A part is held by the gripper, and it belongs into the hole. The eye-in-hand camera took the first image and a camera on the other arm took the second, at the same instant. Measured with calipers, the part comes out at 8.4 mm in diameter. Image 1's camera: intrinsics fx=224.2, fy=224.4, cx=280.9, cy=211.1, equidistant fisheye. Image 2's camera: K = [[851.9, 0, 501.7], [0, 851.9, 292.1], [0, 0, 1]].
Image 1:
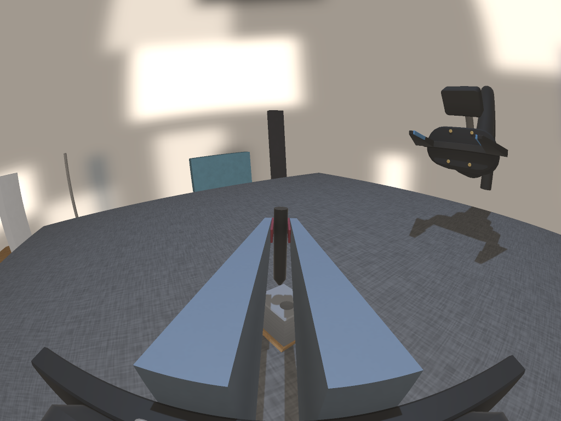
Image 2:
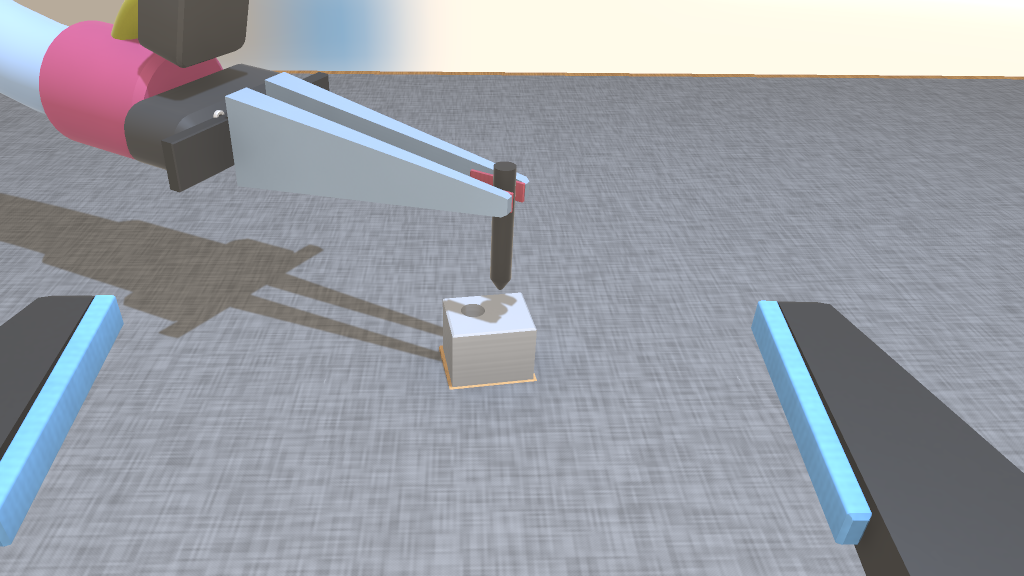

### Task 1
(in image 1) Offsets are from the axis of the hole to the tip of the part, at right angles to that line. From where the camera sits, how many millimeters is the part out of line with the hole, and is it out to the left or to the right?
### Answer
5.3 mm, to the left
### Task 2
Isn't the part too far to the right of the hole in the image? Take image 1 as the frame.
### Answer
No
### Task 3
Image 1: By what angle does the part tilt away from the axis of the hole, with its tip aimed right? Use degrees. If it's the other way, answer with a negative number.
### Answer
0.0
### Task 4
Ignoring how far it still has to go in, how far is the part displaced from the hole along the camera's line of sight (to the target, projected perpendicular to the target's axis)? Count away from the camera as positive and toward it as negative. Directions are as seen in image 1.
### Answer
+9.2 mm
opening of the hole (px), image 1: (287, 305)
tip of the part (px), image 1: (279, 284)
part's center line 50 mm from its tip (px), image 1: (280, 212)
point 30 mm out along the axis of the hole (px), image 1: (288, 266)
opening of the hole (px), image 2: (472, 310)
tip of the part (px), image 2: (500, 288)
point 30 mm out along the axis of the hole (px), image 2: (474, 245)
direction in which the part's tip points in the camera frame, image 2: [-0.04, 0.84, 0.54]
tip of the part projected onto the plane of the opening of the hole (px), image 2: (499, 310)
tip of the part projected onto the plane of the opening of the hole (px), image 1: (279, 297)
